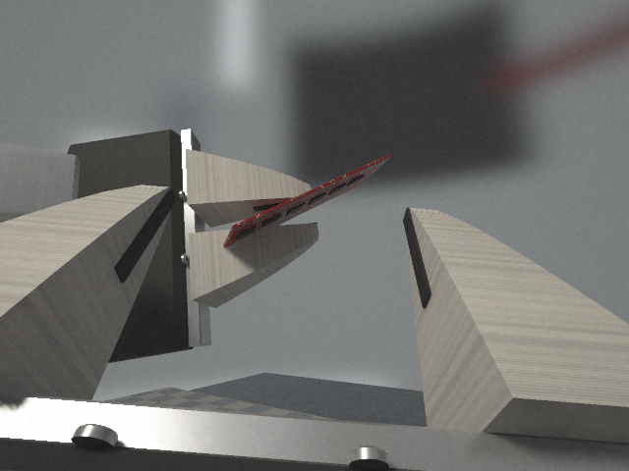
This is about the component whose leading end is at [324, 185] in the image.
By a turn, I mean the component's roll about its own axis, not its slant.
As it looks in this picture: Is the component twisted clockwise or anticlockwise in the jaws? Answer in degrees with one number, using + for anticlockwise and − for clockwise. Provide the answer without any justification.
25.2

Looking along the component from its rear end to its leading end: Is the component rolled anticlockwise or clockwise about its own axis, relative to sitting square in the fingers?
clockwise

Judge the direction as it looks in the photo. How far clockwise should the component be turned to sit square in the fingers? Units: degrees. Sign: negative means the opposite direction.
25.2
